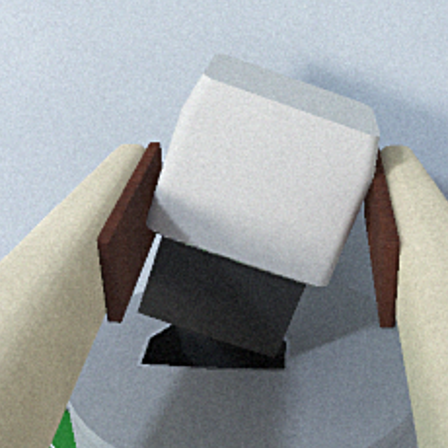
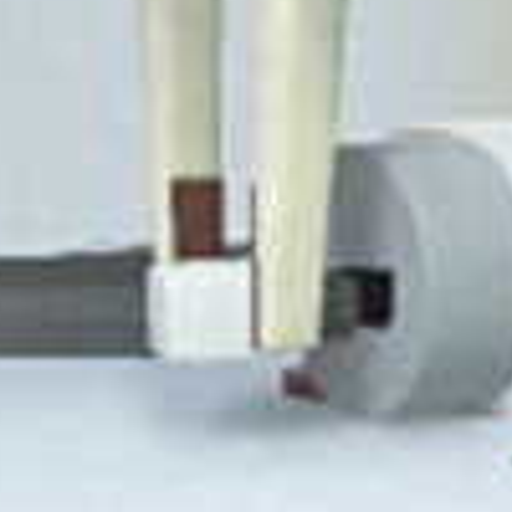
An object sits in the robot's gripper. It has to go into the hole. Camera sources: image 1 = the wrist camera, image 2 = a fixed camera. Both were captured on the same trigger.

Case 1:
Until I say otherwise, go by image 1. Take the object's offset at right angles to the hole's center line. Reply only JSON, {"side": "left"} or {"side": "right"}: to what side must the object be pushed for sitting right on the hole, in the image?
{"side": "right"}

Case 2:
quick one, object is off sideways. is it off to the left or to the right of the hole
to the left

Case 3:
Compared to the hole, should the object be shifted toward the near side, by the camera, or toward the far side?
Toward the near side, 1 mm.

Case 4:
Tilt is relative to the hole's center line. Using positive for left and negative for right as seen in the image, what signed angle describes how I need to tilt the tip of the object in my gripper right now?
-20°

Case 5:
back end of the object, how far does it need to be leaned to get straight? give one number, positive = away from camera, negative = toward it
+3°

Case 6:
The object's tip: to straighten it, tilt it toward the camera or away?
Toward, by 3°.
